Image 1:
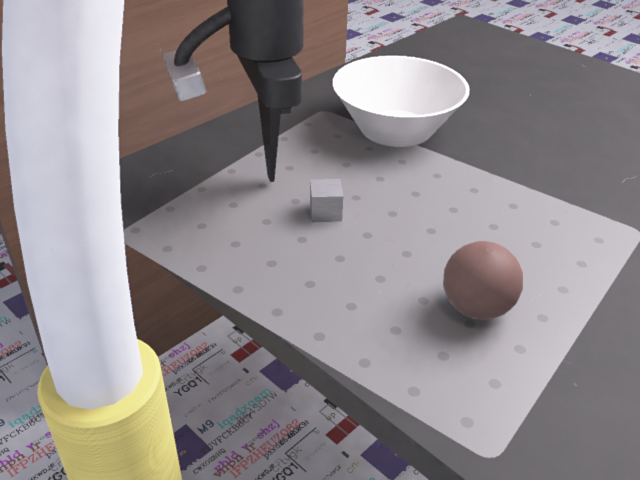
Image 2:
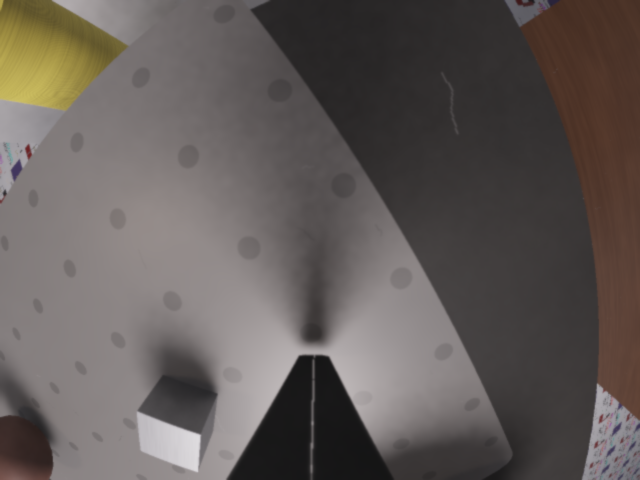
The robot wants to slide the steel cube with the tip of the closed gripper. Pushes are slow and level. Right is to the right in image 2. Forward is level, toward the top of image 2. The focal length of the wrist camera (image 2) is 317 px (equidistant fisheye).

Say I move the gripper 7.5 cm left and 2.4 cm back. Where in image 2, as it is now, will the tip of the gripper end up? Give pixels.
[169, 386]

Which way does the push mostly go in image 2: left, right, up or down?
left

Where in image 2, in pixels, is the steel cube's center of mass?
[178, 423]

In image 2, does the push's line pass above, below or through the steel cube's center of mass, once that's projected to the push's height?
Above it

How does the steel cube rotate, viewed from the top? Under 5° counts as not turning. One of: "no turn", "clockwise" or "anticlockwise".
anticlockwise
